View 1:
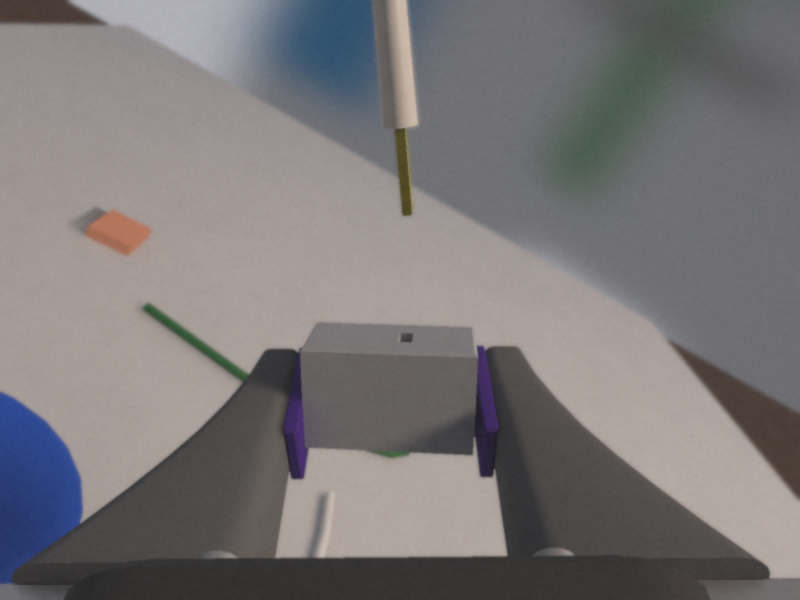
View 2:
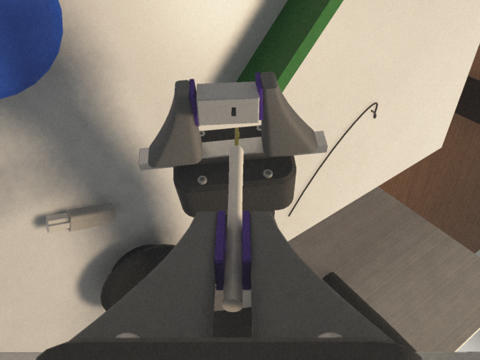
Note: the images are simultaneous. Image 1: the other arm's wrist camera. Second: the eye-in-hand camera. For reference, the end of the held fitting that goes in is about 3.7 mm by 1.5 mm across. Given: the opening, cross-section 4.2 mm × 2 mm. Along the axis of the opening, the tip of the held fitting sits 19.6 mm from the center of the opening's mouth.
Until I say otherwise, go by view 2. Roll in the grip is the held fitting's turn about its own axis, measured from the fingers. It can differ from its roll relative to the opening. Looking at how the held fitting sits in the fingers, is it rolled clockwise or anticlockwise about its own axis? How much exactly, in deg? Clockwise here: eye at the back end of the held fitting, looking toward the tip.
Hard to tell from this view: probably between 19 degrees clockwise and 10 degrees anticlockwise. A closer look or another angle would help.

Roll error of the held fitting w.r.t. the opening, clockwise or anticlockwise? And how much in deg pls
Hard to tell from this view: somewhere between 14 degrees clockwise and 14 degrees anticlockwise. A closer look or another angle would help.

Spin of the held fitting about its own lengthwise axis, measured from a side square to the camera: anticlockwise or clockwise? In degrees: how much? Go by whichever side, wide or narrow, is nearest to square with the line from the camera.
Can't tell exactly from this view: somewhere between 11 degrees clockwise and 20 degrees anticlockwise. I'd look again from closer, or from another side.

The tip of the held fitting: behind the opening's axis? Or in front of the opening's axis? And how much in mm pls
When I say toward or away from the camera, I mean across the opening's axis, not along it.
in front, 1.6 mm

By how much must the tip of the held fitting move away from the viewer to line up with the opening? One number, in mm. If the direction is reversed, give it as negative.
1.6

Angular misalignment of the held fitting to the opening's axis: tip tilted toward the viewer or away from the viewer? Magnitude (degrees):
toward, 5 degrees

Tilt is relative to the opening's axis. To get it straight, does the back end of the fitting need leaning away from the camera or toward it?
Toward the camera
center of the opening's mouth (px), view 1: (405, 337)
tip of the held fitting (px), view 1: (407, 212)
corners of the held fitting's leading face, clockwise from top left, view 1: (403, 210), (413, 209), (412, 215), (402, 216)
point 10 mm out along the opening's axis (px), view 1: (406, 276)
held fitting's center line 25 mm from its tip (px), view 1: (392, 37)
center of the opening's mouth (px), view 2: (233, 111)
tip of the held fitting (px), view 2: (237, 131)
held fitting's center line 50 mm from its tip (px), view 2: (234, 229)
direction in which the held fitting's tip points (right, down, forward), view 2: [0.01, -0.67, 0.74]
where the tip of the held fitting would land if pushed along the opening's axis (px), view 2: (233, 108)
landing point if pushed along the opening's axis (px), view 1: (406, 333)

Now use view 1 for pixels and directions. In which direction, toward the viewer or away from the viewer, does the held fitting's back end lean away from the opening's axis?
toward

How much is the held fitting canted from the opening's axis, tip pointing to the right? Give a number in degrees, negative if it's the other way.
6

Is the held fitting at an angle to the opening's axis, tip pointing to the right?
yes
